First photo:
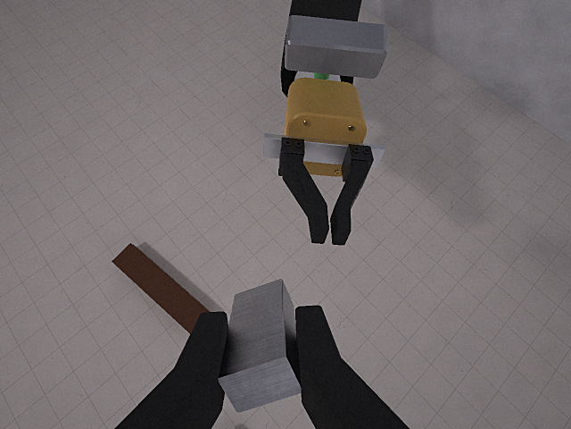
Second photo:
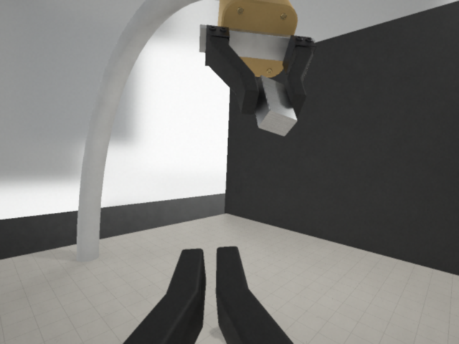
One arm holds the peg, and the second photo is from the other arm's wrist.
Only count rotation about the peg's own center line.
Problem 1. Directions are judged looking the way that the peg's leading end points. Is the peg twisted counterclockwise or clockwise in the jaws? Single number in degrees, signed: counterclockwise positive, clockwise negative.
18

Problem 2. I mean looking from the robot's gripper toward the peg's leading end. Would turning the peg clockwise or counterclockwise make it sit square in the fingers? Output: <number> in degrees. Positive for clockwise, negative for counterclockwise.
18

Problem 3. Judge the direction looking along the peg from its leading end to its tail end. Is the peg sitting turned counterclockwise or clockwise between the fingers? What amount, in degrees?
Clockwise, 18°

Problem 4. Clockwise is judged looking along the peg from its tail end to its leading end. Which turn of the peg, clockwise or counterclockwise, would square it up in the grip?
Clockwise
